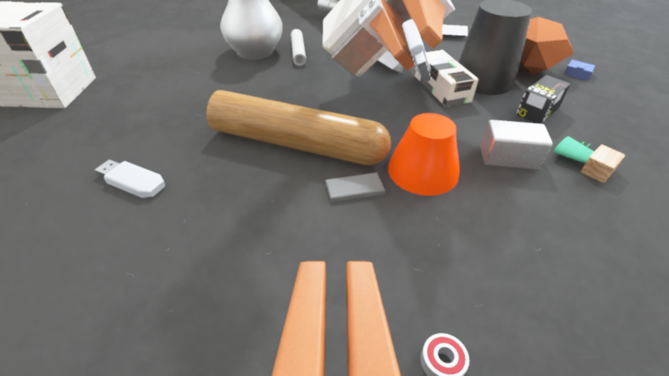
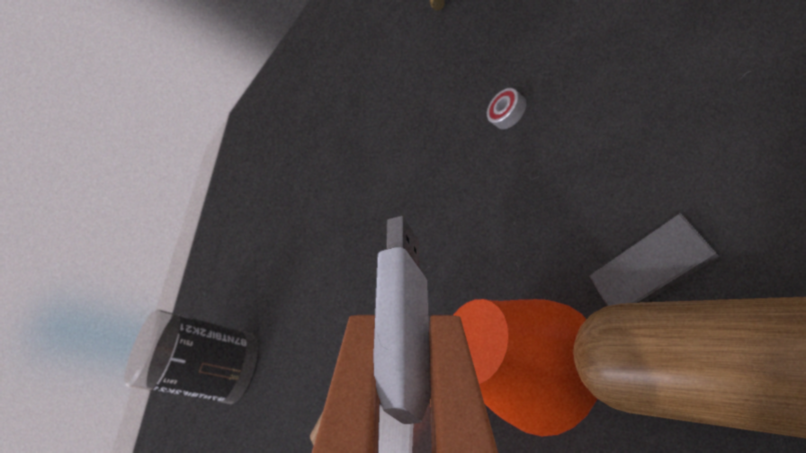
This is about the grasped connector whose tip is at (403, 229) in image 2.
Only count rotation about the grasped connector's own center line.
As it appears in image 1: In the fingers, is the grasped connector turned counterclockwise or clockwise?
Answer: Clockwise
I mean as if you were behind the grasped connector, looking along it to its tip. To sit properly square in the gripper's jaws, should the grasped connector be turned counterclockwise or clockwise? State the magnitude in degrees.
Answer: Clockwise, 23°
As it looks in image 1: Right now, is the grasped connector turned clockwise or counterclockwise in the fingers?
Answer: Clockwise
